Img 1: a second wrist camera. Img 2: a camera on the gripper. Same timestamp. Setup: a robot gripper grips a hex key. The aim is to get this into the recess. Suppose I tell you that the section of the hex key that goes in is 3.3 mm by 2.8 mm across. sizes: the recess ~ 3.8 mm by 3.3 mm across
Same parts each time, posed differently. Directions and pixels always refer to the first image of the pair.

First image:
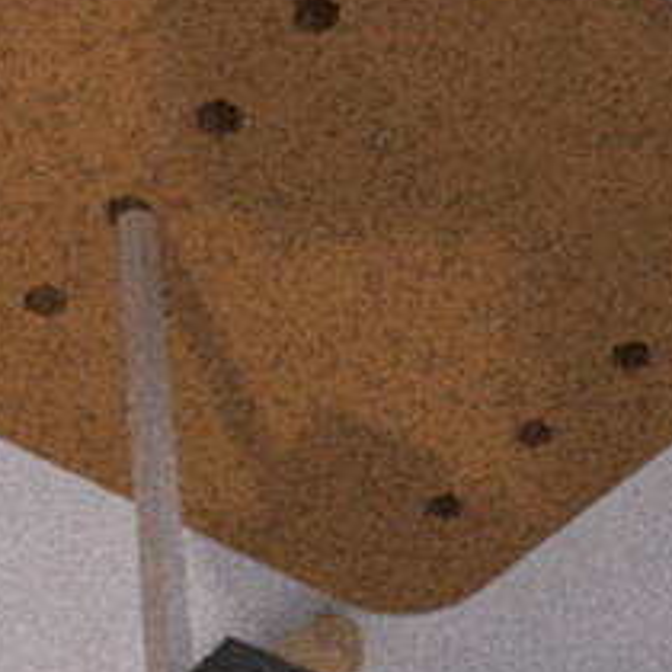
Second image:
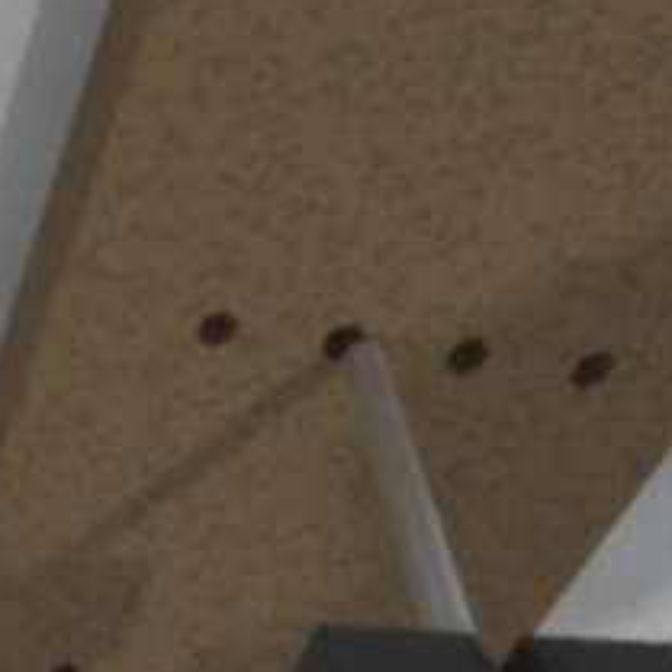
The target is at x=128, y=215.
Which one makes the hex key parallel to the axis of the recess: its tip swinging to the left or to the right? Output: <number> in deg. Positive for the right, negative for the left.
+6
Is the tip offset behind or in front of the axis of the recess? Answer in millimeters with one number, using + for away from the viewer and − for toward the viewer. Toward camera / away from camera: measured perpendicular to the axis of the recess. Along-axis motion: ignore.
-1

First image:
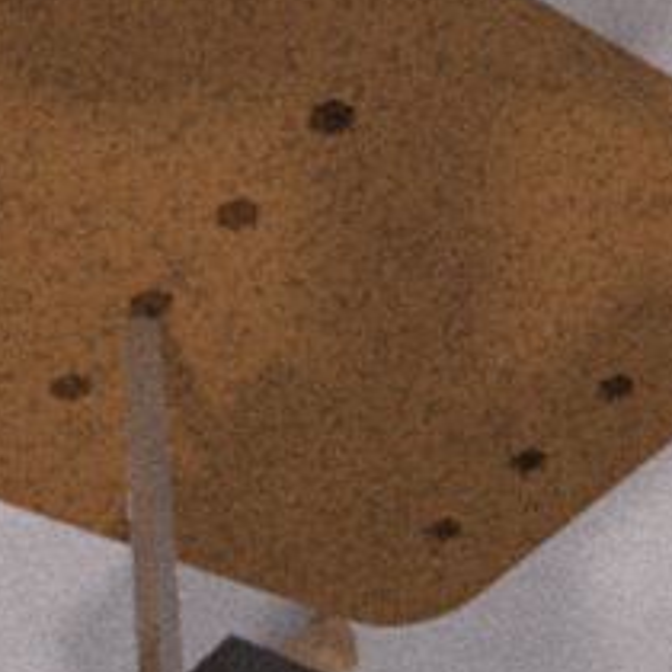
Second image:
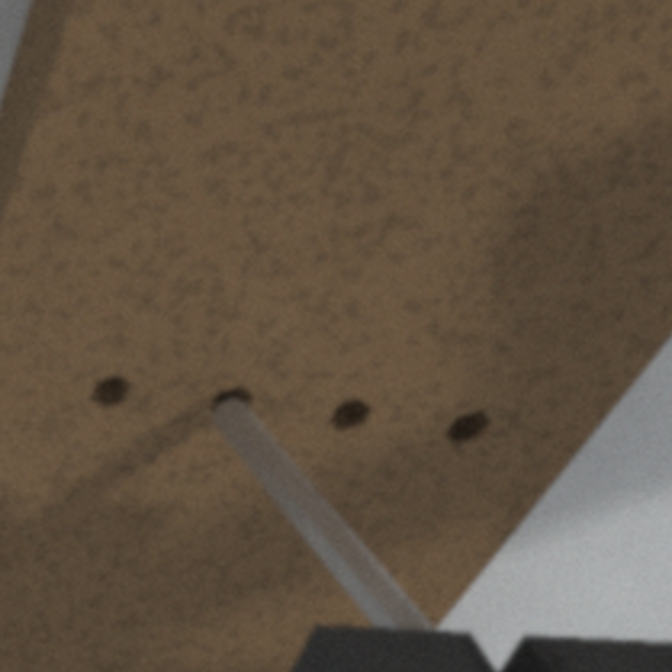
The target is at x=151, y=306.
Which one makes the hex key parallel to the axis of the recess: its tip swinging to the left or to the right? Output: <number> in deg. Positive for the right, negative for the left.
-1
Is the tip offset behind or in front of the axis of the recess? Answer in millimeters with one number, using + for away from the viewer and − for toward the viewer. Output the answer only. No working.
0

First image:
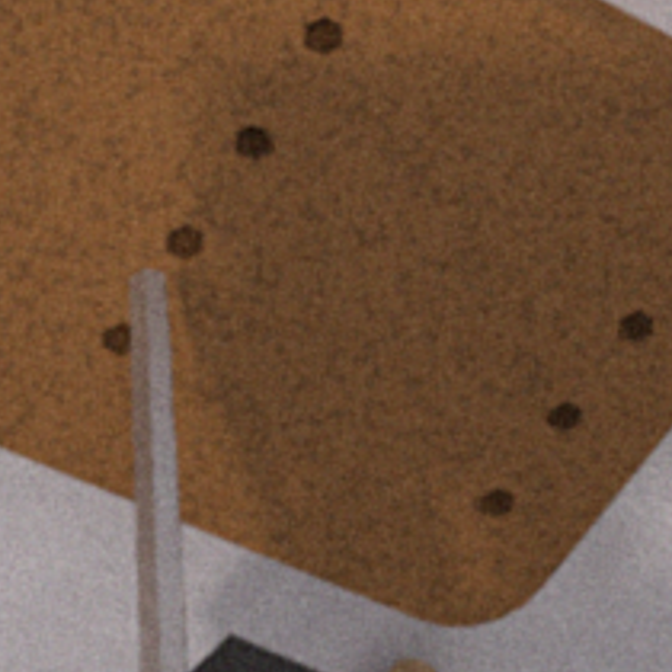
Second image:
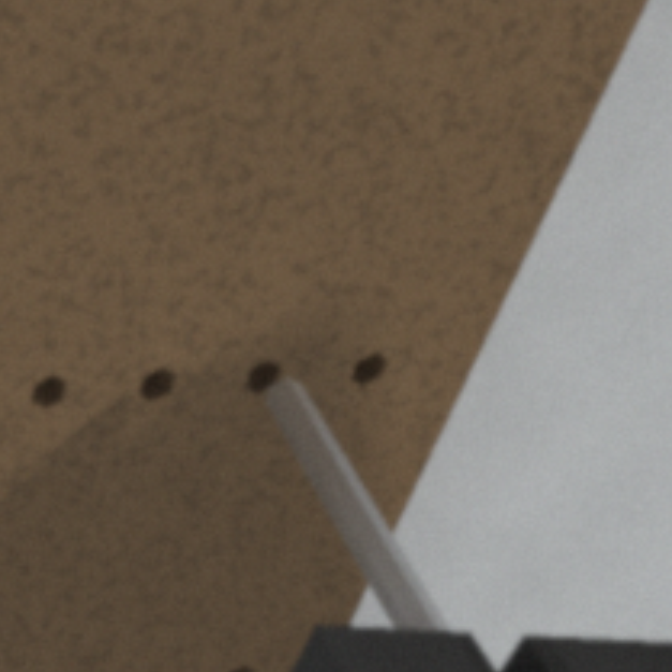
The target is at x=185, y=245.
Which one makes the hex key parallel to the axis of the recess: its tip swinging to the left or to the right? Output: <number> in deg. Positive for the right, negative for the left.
-2
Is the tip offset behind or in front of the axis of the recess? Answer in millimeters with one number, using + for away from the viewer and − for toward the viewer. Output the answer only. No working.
-7

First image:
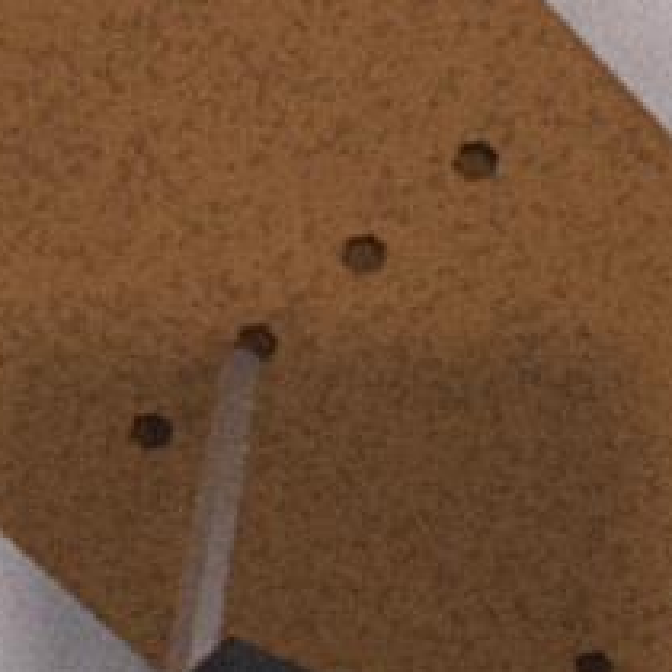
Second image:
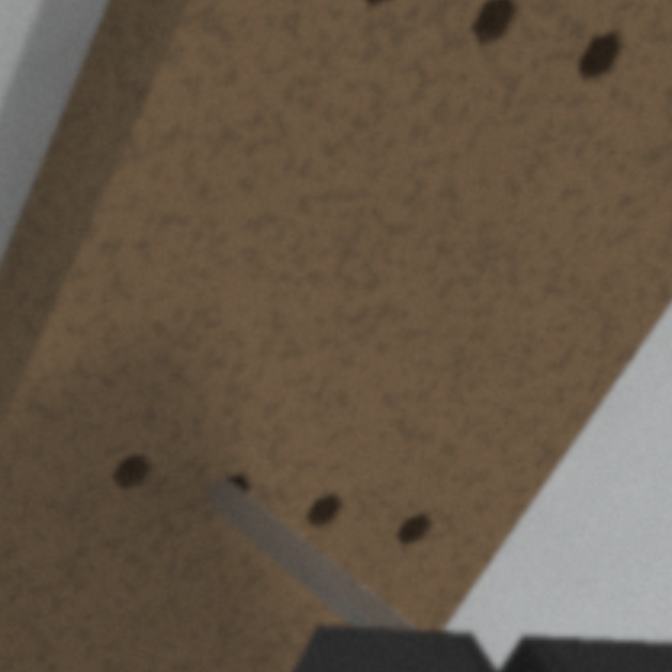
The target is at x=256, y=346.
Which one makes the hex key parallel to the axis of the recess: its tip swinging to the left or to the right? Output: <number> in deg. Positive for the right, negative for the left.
-7
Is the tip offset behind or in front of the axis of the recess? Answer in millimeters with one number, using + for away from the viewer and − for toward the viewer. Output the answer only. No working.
+1

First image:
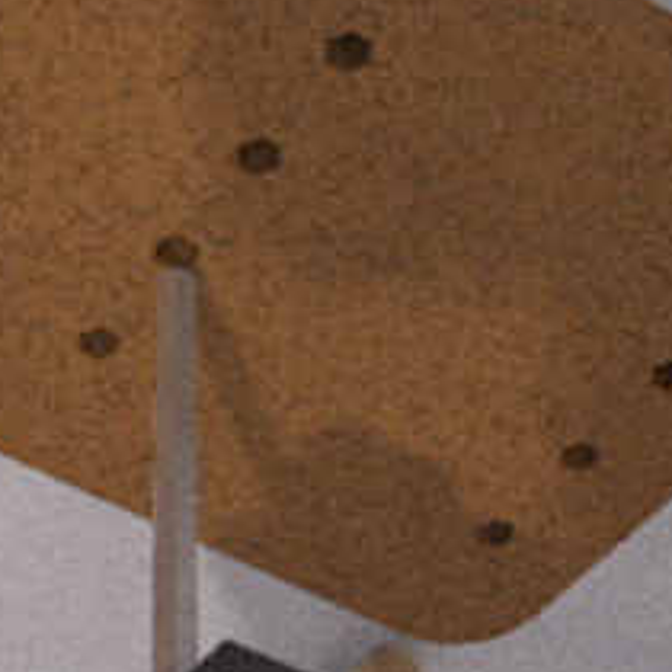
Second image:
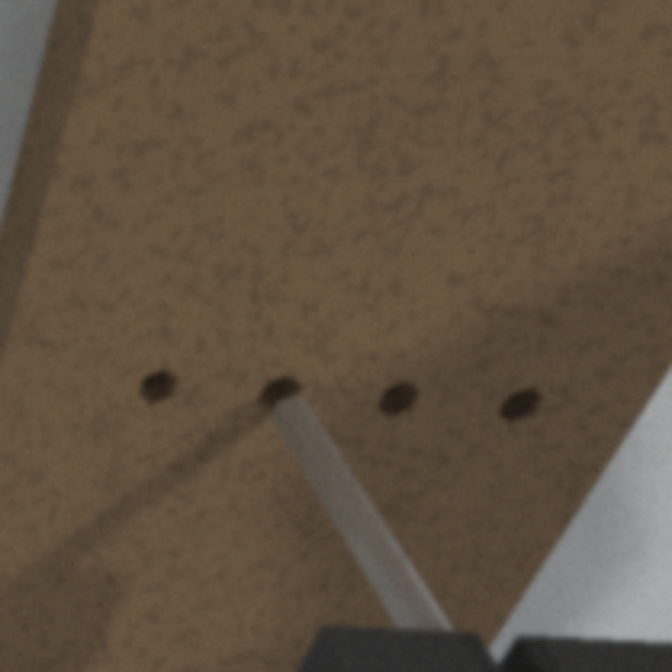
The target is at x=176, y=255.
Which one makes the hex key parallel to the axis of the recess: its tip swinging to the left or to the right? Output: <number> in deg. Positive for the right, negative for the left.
0
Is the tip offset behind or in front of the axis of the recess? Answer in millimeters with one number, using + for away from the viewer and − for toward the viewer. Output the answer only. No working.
0
